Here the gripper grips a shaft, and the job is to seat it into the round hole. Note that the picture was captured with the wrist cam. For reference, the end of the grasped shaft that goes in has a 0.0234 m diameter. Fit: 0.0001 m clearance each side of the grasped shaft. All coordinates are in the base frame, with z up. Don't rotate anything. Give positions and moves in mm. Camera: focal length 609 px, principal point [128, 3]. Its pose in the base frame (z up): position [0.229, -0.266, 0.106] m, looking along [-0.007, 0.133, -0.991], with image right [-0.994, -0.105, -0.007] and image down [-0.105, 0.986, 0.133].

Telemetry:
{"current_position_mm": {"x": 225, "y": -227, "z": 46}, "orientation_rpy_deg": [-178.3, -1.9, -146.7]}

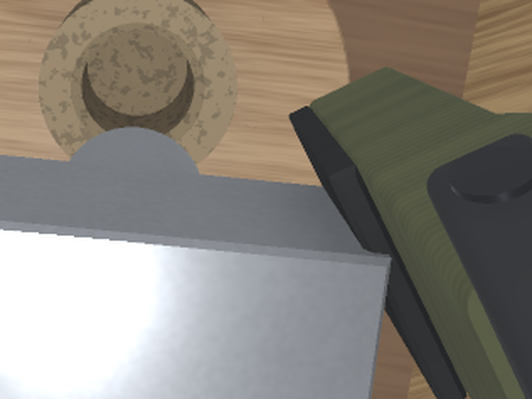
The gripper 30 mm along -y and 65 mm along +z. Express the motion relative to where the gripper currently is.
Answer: {"x": 0, "y": -30, "z": 65}
